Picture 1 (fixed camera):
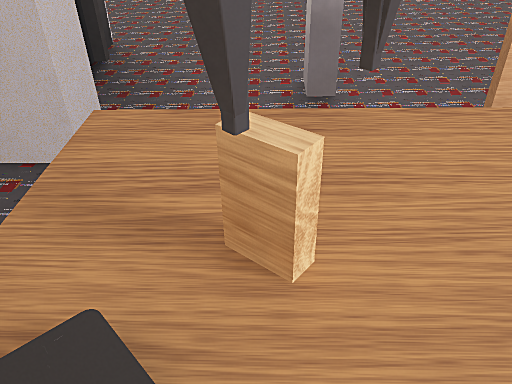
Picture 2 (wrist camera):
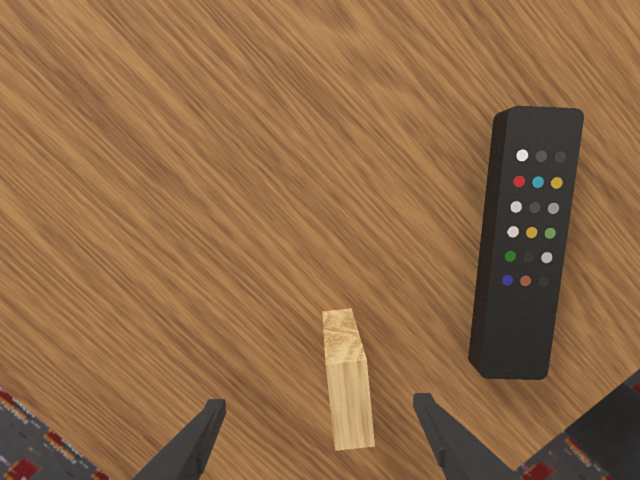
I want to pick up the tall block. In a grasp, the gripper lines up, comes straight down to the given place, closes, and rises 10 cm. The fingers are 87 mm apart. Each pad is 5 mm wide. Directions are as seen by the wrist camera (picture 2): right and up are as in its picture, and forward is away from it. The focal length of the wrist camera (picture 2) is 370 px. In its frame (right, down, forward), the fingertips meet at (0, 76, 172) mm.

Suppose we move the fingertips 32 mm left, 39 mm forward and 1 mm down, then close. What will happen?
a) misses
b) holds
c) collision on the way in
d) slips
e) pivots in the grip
c

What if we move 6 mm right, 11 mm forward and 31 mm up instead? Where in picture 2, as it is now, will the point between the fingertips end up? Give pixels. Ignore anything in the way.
(330, 331)

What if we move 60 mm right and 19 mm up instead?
(449, 362)
